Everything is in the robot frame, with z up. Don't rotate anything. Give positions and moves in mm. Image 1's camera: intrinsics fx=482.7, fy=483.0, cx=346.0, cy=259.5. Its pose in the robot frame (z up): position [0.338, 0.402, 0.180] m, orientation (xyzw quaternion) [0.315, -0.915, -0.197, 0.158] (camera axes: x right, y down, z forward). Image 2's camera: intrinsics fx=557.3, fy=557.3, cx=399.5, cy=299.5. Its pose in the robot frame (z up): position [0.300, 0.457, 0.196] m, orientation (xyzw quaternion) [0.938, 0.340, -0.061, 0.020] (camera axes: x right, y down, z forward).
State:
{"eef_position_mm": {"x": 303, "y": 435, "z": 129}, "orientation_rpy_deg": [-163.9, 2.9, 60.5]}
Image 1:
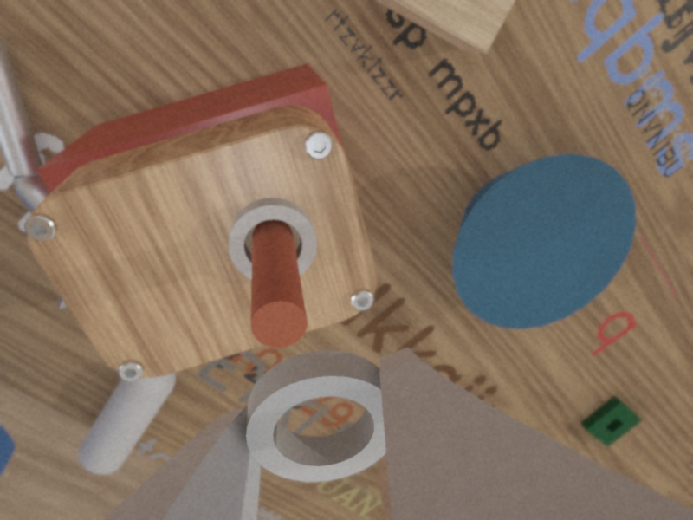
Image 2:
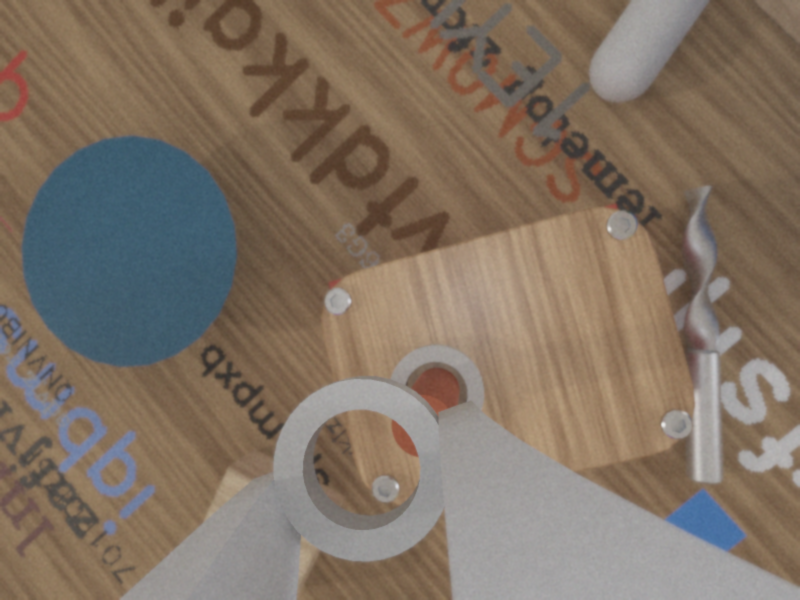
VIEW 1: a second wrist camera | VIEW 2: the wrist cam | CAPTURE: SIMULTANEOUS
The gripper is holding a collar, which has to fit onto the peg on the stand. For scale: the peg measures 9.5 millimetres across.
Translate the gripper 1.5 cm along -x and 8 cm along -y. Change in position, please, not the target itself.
{"x": -15, "y": -80, "z": 0}
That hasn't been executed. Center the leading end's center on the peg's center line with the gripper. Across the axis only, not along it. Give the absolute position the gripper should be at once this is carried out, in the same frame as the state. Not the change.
{"x": 307, "y": 438, "z": 129}
